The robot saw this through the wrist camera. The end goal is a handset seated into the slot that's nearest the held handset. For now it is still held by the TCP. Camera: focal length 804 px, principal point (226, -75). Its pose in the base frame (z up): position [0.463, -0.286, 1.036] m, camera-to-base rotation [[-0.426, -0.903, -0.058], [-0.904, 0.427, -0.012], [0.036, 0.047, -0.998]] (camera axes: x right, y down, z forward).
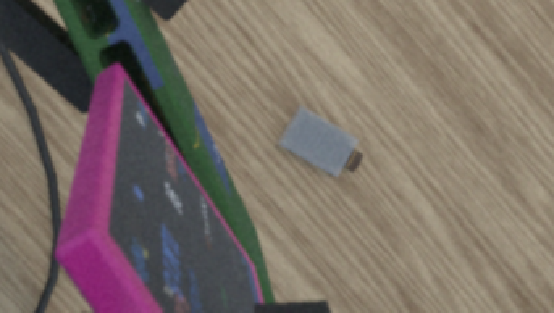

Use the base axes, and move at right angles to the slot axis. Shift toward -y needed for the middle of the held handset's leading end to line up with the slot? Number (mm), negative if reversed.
-2.4
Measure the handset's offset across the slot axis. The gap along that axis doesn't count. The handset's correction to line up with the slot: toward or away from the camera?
Toward
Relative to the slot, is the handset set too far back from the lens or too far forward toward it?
Too far back from the lens, 0.7 mm.
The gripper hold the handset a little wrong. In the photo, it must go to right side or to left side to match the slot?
Left side
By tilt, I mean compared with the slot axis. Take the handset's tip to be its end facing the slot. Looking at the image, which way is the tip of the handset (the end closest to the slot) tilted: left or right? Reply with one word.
left
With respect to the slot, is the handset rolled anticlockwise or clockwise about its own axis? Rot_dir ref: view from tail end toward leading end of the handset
Anticlockwise
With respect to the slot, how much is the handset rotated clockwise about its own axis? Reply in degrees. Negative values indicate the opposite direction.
-7
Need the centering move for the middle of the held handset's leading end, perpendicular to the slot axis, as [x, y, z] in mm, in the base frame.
[1.9, 2.4, 0.1]
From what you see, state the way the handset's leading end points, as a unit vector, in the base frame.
[0.05, 0.04, -1.00]
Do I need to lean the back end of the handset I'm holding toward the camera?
Yes.
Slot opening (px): (166, 159)
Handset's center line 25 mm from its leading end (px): (180, 212)
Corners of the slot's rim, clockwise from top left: (94, 53), (126, 37), (236, 264), (205, 280)
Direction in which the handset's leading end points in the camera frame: [-0.10, -0.08, 0.99]
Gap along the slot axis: 9.2 mm
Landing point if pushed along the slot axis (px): (176, 162)
